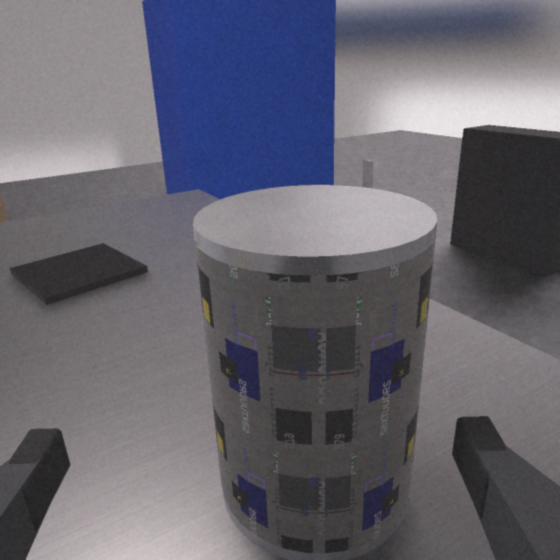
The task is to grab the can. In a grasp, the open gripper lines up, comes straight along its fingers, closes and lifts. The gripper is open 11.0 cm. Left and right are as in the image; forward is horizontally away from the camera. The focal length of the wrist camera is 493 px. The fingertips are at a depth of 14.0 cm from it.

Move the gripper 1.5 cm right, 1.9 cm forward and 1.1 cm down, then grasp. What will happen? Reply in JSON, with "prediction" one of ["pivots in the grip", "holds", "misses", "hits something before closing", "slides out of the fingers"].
{"prediction": "slides out of the fingers"}

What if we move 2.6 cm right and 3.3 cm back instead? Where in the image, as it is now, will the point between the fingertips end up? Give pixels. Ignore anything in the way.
(368, 543)
